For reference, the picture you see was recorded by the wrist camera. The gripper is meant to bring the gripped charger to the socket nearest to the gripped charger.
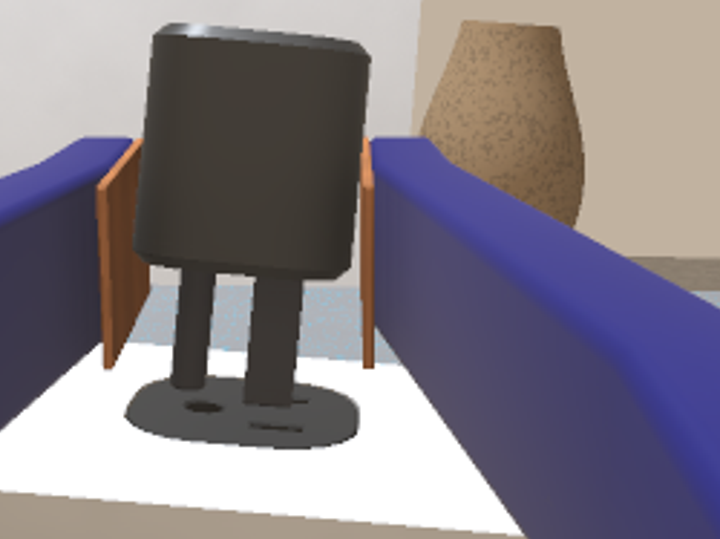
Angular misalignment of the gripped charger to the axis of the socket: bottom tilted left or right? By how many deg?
left, 1 degree

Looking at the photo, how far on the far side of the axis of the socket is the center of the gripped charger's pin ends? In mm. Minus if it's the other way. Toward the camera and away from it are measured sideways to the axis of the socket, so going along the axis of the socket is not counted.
-13.6

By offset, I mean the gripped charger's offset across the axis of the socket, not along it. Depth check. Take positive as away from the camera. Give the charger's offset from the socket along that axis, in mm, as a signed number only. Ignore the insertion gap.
-13.6

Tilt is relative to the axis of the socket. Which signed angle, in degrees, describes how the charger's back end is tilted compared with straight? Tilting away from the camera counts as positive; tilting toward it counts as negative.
+6°

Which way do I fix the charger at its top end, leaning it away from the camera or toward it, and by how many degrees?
Toward the camera, 6°

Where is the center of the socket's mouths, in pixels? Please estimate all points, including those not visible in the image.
[245, 409]

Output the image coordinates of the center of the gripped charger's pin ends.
[231, 391]

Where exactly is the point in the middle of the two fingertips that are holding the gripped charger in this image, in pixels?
[254, 215]

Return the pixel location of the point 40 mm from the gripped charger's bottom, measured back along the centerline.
[260, 93]

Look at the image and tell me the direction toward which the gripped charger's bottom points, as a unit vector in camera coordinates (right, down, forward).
[-0.10, 1.00, -0.01]

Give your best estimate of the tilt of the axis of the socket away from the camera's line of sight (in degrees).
72 degrees

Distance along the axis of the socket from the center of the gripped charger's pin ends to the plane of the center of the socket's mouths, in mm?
6.7 mm

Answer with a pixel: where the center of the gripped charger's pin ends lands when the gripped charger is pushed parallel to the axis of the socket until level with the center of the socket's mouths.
[227, 440]
